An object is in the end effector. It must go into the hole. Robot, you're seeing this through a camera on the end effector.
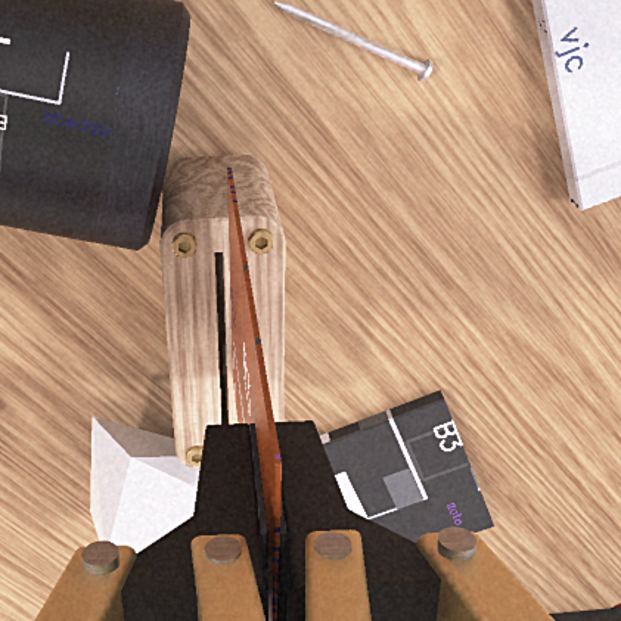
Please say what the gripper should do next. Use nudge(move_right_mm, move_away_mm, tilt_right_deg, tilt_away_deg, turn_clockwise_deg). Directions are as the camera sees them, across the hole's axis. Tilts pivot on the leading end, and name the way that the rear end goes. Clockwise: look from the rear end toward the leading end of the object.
nudge(-3.8, 21.8, -1, -5, 0)
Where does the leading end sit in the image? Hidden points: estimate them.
(231, 279)
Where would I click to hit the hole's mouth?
(222, 357)
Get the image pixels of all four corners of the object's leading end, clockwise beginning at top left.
(227, 173), (231, 173), (235, 369), (232, 369)
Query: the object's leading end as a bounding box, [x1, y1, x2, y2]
[227, 173, 235, 369]
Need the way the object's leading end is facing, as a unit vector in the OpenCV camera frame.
[-0.04, -0.59, 0.80]
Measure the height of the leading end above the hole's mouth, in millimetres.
2.6
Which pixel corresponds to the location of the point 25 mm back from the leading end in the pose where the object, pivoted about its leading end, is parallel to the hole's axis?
(238, 336)
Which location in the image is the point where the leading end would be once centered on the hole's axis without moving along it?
(223, 363)
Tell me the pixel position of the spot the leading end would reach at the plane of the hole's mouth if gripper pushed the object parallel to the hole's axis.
(231, 274)
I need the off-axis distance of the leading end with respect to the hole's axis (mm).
22.1
